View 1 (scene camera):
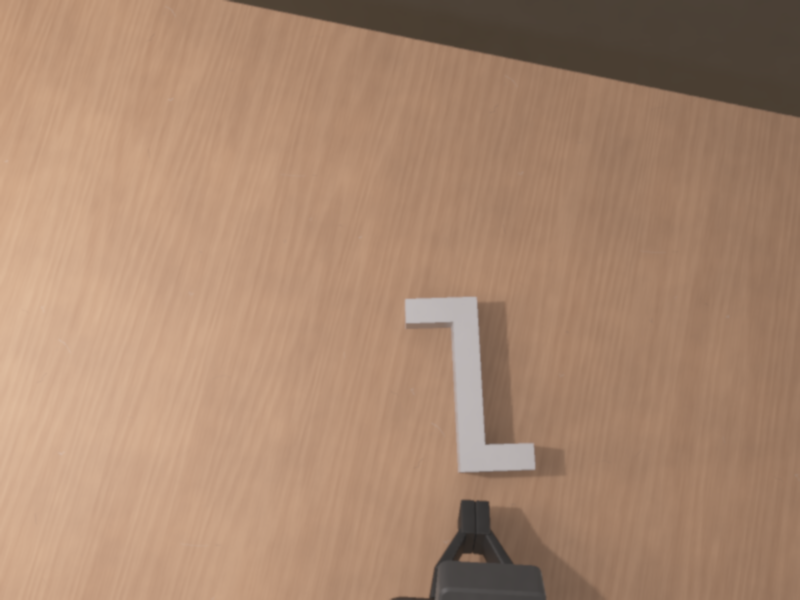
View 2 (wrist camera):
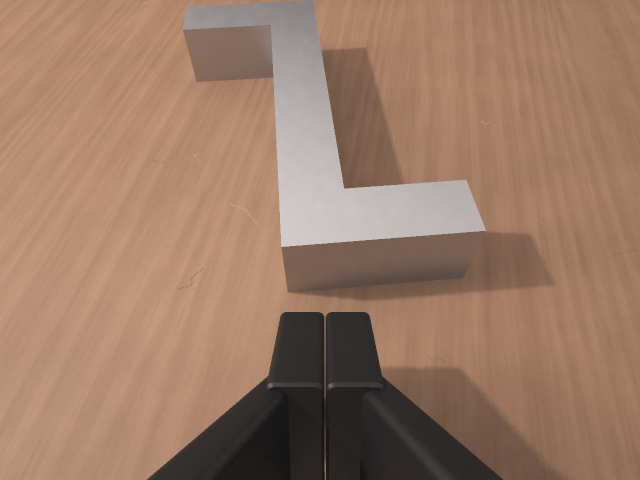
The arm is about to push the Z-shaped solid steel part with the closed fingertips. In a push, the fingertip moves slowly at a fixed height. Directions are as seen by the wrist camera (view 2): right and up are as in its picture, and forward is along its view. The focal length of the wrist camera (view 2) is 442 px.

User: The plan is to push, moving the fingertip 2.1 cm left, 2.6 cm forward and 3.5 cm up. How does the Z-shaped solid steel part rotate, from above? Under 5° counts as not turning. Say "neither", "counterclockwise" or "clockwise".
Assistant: clockwise
